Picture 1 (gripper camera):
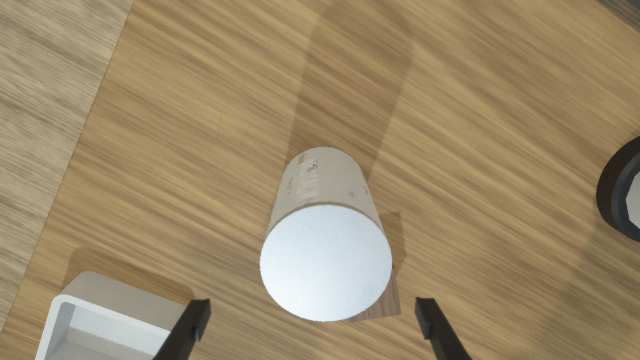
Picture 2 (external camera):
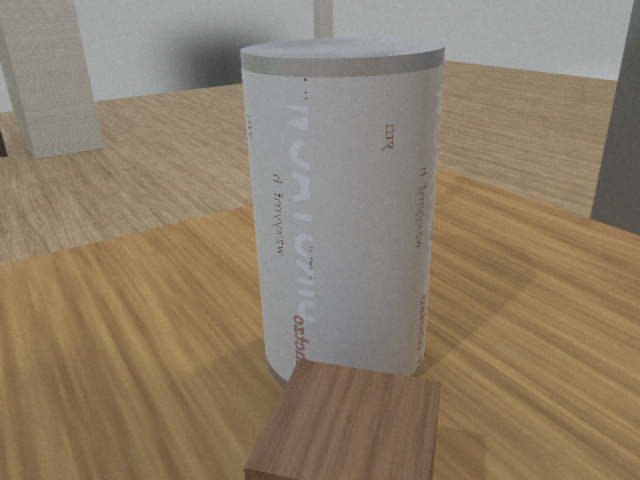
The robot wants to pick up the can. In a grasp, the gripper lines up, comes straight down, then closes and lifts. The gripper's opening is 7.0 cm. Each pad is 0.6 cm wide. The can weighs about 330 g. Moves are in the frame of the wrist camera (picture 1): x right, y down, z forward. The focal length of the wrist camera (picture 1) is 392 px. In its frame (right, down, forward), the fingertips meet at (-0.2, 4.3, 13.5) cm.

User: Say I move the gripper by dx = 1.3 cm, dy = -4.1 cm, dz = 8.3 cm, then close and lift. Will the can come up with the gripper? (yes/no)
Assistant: no

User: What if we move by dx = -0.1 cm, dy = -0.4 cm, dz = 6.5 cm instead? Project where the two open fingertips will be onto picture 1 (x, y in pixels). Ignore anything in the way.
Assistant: (245, 256) and (382, 255)
